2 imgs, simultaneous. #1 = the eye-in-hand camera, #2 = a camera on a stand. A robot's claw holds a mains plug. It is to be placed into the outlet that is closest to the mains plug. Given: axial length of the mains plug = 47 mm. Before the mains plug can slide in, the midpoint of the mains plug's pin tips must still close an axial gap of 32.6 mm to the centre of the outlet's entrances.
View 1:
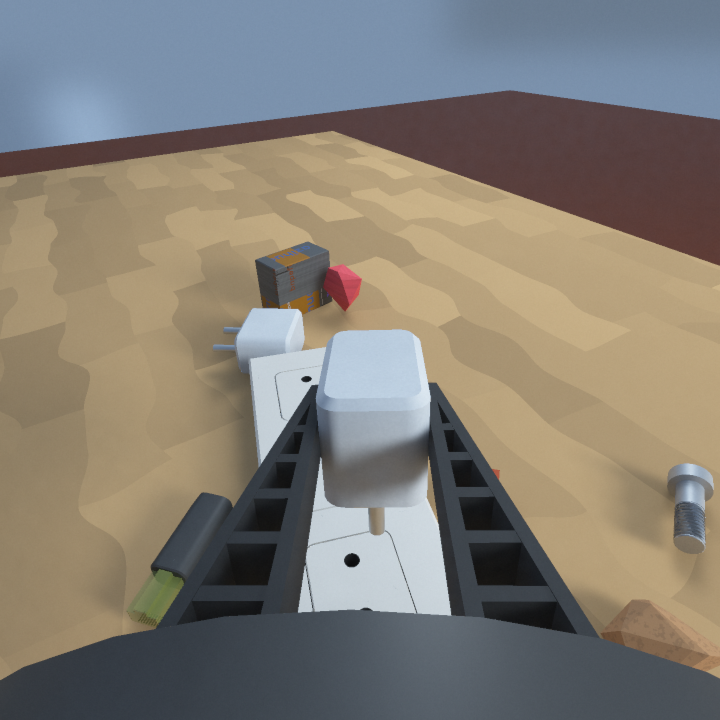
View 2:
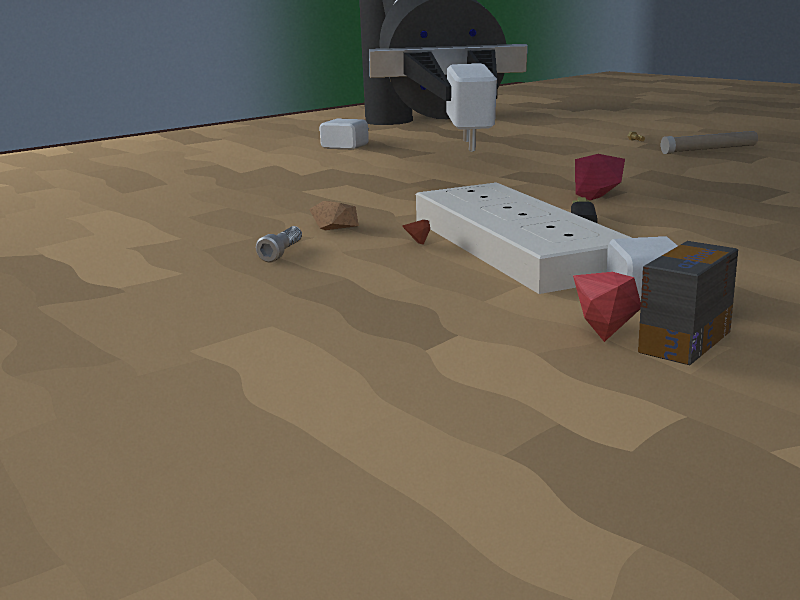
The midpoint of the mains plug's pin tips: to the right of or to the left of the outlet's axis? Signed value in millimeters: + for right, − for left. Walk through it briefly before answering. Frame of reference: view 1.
Leading end at [376, 505], outlet at [358, 586]
Gap along the axis ≈ 32.6 mm
Pushed straight in, it lands at [377, 569]
Its miss has a component of 19.5 px right
Scale that way ≈ 3.12 px/mm
Offset = 19.5 / 3.12 = 6.2 mm
So: 6.2

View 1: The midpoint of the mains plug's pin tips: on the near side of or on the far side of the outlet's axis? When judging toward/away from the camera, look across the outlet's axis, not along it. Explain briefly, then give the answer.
View 1: leading end at [376, 505], outlet at [358, 586]
View 2: leading end at [469, 145], outlet at [477, 193]
Let g be the gap along the axis, d the offset away from view 1's camera, and s the offset to the right in view 1
s ≈ 6.2 mm
In view 1 it looks 20.9 mm out along the axis: 0.5 g + 0.87 d - 0.03 s = 20.9
In view 2 it looks 30.1 mm out along the axis: 0.97 g - 0.22 d - 0.05 s = 30.1
Solving: g = 32.6 mm, d = 5.5 mm
So: Far side

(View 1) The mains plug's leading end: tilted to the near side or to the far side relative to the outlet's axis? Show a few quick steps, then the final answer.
Leading end at [376, 505]
30 mm back along its center line: [374, 418]
If it were straight, that would be at [376, 428]
The difference has a component of 11.2 px to the far side
At about 2.69 px/mm, that's 11.2 / 2.69 = 4.2 mm
Its upper end leans asin(4.2 / 30) = 8° that way, so its leading end points to the near side
So: Near side

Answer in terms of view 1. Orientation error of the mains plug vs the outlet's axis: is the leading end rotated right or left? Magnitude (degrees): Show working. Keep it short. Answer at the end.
Leading end at [376, 505]
30 mm back along its center line: [374, 418]
If it were straight, that would be at [376, 428]
The difference has a component of 1.1 px left
At about 3.92 px/mm, that's 1.1 / 3.92 = 0.3 mm
Its upper end leans asin(0.3 / 30) = 1° that way, so its leading end points right
So: Right, 1 degree

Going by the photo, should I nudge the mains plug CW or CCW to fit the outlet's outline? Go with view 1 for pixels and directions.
Nudge it 15° CCW.

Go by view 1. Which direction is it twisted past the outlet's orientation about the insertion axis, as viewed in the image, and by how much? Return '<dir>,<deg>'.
clockwise,15
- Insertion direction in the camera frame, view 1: [0.03, 0.81, 0.58]
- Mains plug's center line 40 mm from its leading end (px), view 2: [471, 82]
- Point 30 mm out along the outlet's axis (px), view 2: [477, 147]
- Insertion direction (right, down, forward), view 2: [0.04, 0.94, 0.34]
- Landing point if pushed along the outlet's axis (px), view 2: [469, 196]
